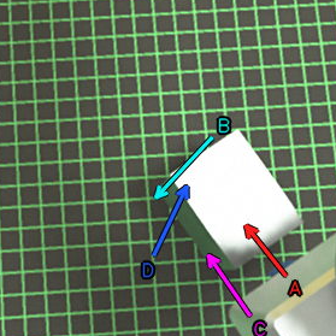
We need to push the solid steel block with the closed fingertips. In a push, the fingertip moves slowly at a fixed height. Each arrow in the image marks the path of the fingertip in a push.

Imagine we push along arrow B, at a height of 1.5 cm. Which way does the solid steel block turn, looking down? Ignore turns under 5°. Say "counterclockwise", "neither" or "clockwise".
counterclockwise
